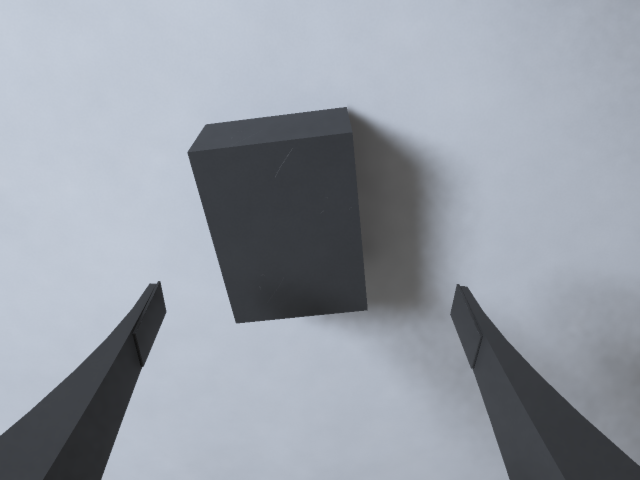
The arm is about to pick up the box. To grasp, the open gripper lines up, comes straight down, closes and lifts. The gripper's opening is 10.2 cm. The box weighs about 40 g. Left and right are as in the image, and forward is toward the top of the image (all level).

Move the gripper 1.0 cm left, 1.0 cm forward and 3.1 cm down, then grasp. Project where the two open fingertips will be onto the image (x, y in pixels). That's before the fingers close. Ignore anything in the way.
(156, 228) and (413, 231)

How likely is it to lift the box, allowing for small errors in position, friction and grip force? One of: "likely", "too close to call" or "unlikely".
too close to call
